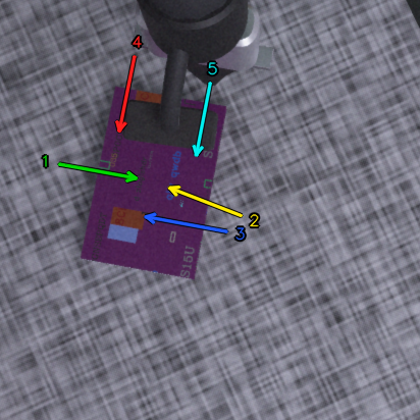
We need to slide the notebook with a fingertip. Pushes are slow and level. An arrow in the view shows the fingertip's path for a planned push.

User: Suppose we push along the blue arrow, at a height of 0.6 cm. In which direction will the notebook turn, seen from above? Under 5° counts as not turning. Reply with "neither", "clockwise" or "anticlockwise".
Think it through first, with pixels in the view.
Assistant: The push goes from [226, 231] to [146, 216].
In the view, it goes mostly left.
The center of mass is at [154, 182].
The push's line passes below the center of mass.
Pushing left, below the center of mass, turns it clockwise.
Answer: clockwise
